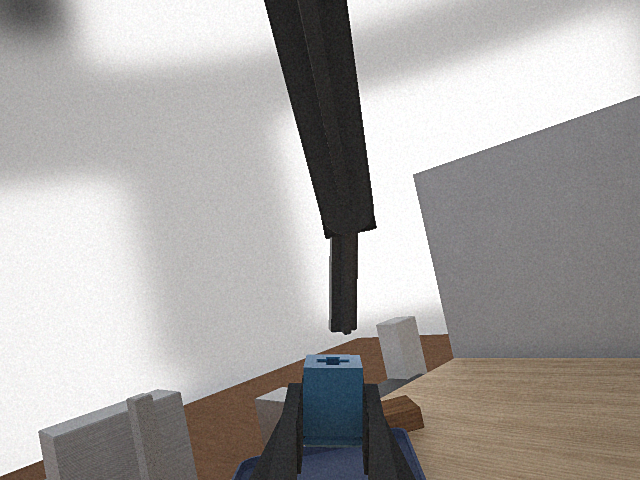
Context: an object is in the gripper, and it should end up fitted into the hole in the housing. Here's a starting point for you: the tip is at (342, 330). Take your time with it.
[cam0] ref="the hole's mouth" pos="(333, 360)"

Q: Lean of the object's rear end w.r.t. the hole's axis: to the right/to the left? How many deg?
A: 0.4 degrees right

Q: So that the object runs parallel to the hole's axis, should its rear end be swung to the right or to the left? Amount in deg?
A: 0.4 degrees left

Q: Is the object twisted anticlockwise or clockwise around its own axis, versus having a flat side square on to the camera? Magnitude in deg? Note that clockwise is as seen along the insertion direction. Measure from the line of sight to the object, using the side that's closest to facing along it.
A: 19.7 degrees anticlockwise

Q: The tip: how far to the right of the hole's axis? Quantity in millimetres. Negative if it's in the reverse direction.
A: 3.0

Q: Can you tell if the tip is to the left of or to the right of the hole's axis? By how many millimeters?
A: 3.0 mm right

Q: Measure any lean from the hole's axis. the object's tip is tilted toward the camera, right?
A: no

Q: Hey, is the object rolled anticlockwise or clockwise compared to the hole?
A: Anticlockwise

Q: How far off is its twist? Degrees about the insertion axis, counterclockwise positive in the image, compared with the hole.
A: +18.5

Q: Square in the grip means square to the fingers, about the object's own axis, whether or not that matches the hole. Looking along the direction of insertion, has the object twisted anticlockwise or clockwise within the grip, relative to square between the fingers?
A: anticlockwise

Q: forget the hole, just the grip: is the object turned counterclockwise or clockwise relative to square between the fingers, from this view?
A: counterclockwise
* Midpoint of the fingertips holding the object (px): (350, 234)
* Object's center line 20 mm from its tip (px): (343, 268)
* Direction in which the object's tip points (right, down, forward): [-0.01, 0.99, 0.15]
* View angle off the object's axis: 70.8 degrees
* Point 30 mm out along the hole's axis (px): (333, 266)
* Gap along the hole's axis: 9.6 mm
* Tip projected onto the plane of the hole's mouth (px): (342, 361)
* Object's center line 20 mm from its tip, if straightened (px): (343, 267)
